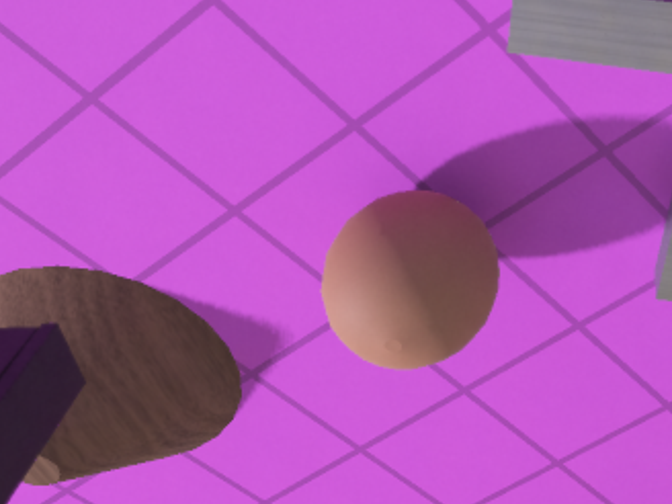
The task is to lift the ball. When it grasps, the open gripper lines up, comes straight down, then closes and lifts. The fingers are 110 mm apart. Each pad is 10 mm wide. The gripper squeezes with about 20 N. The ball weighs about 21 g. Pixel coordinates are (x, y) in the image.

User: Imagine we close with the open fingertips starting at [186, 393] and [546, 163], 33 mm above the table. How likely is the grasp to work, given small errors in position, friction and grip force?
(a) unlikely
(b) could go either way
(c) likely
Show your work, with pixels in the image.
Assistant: Way in: clear.
The fingers overlap it by 6 mm from their tips.
They meet a corner or a slope.
That's too steep for friction to hold.
Answer: a
